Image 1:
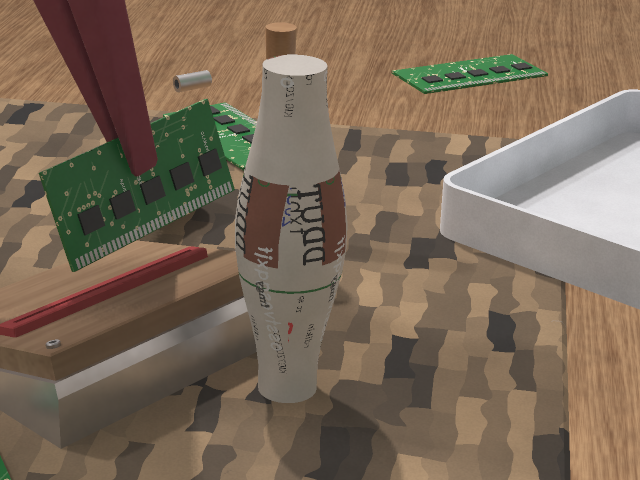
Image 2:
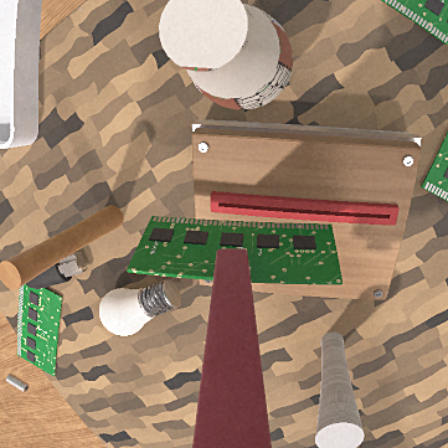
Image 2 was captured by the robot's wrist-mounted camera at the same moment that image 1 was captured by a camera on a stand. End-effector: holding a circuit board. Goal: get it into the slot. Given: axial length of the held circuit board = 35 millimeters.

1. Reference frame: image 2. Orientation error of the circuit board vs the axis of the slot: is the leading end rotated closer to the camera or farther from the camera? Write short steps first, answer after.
If it were straight, the circuit board would be seen about 33° from end-on
It's seen about 35° from end-on
Its rear end leans 35 - 33 = 2° farther from the camera, so its leading end points closer to the camera
Answer: closer
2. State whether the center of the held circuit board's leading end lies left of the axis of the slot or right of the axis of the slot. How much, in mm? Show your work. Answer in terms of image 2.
Leading end at [240, 222], slot at [304, 211]
Gap along the axis ≈ 11.3 mm
Pushed straight in, it lands at [244, 209]
Its miss has a component of 59.5 px left
Scale that way ≈ 2.27 px/mm
Offset = 59.5 / 2.27 = 26.2 mm
Answer: 26.2 mm left
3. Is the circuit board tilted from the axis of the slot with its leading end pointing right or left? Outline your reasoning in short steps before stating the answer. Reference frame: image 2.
Leading end at [240, 222]
10 mm back along its center line: [238, 236]
If it were straight, that would be at [236, 235]
The difference has a component of 2.3 px right
At about 2.51 px/mm, that's 2.3 / 2.51 = 0.9 mm
Its rear end leans asin(0.9 / 10) = 5° that way, so its leading end points left
Answer: left
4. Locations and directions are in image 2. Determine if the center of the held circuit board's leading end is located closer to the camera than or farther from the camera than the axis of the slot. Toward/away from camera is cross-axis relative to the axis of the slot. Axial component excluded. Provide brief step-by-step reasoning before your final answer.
Image 2: leading end at [240, 222], slot at [304, 211]
Image 1: leading end at [157, 229], slot at [107, 284]
Let g be the gap along the axis, d the offset away from image 2's camera, and s the offset to the right in image 2
s ≈ -26.2 mm
In image 2 it looks 5.4 mm out along the axis: 0.5 g + 0.86 d + 0.13 s = 5.4
In image 1 it looks 15.2 mm out along the axis: 0.96 g + 0.23 d - 0.13 s = 15.2
Solving: g = 11.4 mm, d = 3.6 mm
Answer: farther
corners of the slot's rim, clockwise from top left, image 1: [15, 320], [186, 250], [190, 251], [19, 321]
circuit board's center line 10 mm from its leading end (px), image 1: [148, 202]
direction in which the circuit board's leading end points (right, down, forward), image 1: [0.26, 0.93, 0.27]
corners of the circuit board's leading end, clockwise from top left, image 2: [155, 215], [327, 223], [327, 226], [156, 218]
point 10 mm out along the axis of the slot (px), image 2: [304, 223]
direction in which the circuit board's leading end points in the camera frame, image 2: [0.10, -0.42, 0.90]
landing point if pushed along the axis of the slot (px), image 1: [163, 259]
